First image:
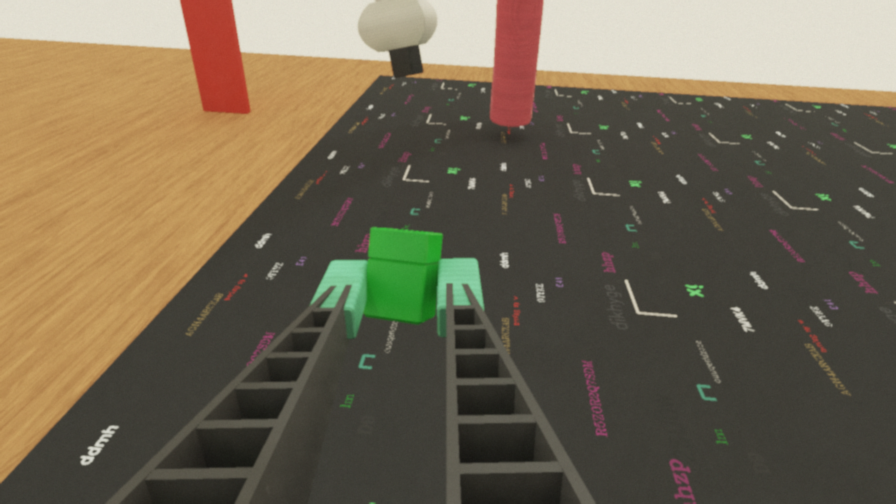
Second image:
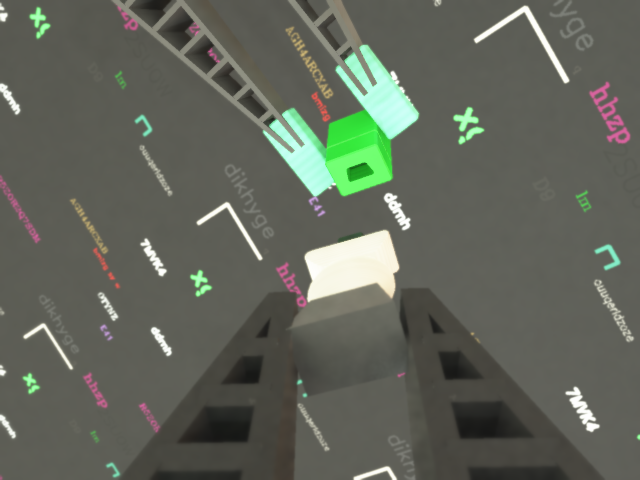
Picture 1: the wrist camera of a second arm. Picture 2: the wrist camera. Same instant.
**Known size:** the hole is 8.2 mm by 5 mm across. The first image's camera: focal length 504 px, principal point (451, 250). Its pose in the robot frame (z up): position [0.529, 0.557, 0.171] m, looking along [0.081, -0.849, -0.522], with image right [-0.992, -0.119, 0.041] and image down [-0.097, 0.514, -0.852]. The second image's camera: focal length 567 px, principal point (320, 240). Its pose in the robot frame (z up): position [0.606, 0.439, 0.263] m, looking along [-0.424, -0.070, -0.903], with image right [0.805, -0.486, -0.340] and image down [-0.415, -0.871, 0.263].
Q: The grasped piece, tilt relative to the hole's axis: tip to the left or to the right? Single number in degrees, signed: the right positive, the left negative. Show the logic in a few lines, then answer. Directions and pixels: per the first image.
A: Tip at (407, 75)
10 mm back along its center line: (399, 34)
If it were straight, that would be at (410, 36)
The difference has a component of 11.2 px to the left
At about 3.98 px/mm, that's 11.2 / 3.98 = 2.8 mm
Its tail end leans asin(2.8 / 10) = 16° that way, so its tip points to the right
Answer: 16

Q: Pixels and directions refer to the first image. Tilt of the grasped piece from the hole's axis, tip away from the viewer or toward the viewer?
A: Away

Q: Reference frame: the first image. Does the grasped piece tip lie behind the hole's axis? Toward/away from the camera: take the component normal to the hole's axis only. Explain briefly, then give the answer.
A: The first image: tip at (407, 75), hole at (407, 230)
The second image: tip at (352, 243), hole at (358, 171)
Let g be the gap along the axis, d the offset away from the first image's camera, and s the offset to the right in the first image
s ≈ -3.7 mm
In the first image it looks 39.7 mm out along the axis: 1.0 g + 0.02 d = 39.7
In the second image it looks -1.2 mm across the axis (right is positive): 0.71 d - 0.7 s = -1.2
Solving: g = 39.8 mm, d = -5.3 mm
Answer: No

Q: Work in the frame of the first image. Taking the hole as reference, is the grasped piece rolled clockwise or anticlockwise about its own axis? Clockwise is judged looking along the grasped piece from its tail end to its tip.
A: Clockwise

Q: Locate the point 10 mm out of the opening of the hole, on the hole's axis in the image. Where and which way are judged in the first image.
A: (410, 193)

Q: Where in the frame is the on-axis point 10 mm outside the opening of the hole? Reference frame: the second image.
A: (358, 191)

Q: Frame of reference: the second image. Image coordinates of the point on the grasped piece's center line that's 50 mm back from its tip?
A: (349, 346)

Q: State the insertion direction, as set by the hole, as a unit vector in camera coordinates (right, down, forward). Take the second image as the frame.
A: [0.06, -0.65, 0.76]

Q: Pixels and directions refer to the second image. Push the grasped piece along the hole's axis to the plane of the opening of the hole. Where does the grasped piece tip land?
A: (355, 153)

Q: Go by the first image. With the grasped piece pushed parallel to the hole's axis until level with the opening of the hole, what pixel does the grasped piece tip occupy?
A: (393, 229)

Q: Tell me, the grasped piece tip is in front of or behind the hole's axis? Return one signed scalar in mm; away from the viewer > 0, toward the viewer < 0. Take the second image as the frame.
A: -6.3

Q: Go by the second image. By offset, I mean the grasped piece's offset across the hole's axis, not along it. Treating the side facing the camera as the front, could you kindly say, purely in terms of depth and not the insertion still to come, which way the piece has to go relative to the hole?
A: Toward the back
